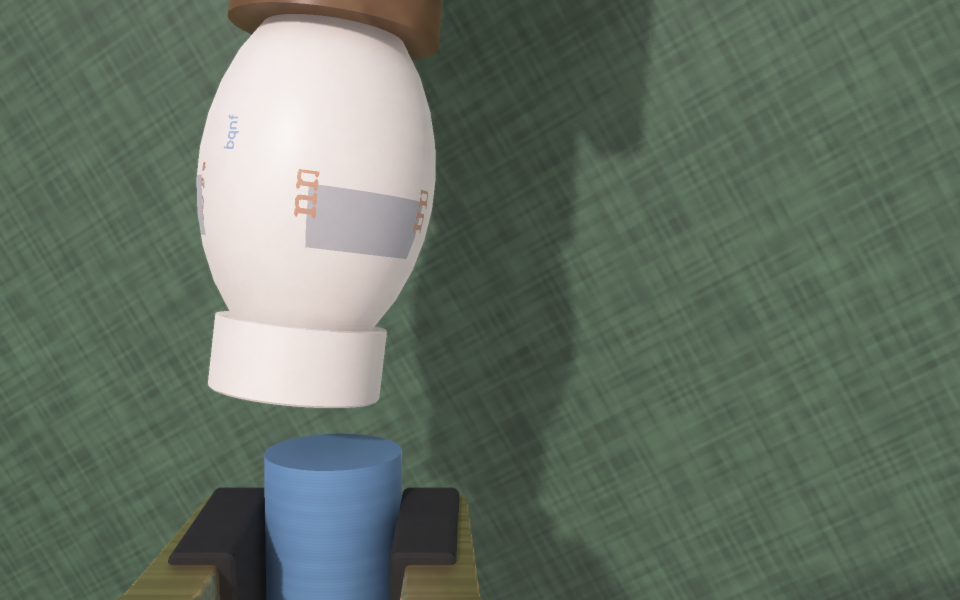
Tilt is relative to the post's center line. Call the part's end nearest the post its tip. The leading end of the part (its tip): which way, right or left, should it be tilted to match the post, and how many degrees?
Right, 7°
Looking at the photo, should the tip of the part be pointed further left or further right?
It should be pointed further right.
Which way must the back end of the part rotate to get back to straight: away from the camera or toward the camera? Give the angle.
Toward the camera, 3°
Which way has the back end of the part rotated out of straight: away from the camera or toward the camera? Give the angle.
Away from the camera, 3°
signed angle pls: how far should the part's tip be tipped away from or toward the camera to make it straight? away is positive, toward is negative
+3°
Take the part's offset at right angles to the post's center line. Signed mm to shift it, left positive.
-5 mm
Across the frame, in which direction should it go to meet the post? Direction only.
right
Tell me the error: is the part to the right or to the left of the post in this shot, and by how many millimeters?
To the left, 5 millimeters
